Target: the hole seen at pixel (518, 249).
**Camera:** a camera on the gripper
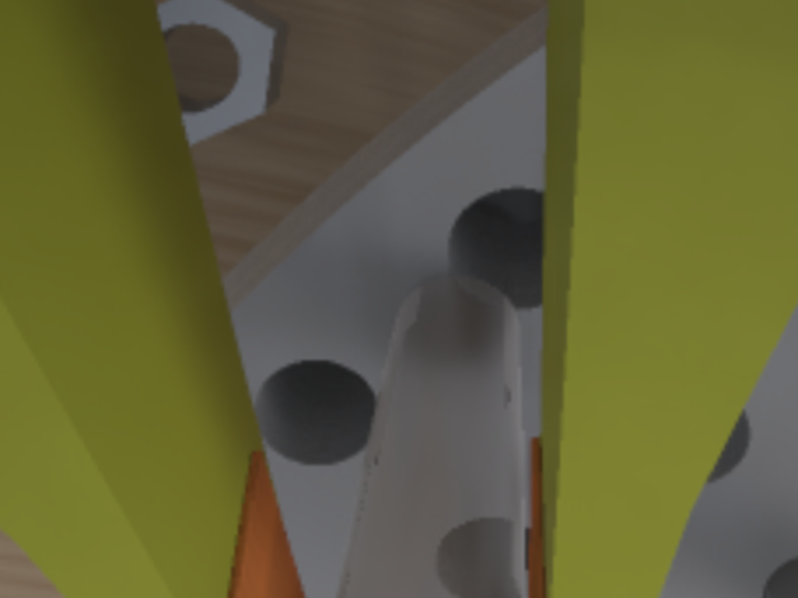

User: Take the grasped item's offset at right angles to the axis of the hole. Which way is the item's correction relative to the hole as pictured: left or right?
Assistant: Right
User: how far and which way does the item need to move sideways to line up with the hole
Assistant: 9.4 mm right
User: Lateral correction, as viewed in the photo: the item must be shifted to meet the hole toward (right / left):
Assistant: Right
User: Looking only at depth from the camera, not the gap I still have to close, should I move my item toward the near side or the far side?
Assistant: Toward the near side.
